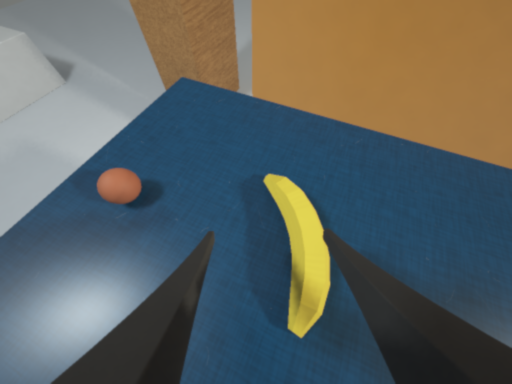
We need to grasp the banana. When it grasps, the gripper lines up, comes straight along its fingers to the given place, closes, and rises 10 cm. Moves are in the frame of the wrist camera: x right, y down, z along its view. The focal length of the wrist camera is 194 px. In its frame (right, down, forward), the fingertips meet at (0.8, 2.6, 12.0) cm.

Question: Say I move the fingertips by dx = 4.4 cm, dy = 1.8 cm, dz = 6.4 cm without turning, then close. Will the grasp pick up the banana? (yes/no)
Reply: yes

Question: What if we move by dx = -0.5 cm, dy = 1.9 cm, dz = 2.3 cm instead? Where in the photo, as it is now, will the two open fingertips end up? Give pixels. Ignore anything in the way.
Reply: (213, 255) and (305, 252)

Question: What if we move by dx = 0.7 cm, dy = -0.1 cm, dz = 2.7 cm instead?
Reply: (231, 225) and (319, 223)
